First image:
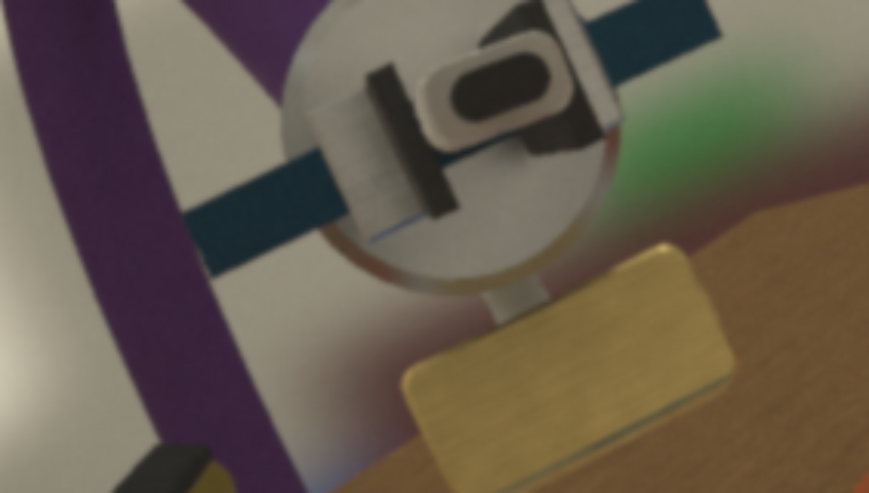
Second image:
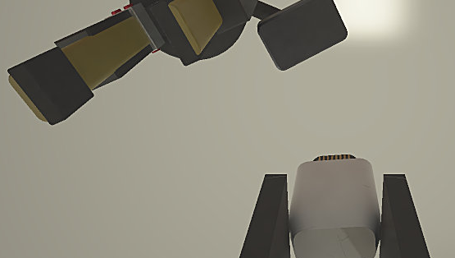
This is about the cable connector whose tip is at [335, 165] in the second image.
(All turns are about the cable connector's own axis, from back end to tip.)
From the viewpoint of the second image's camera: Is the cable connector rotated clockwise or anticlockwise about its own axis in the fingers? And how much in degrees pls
4° anticlockwise

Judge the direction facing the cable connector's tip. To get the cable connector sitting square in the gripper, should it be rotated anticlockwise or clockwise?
Anticlockwise
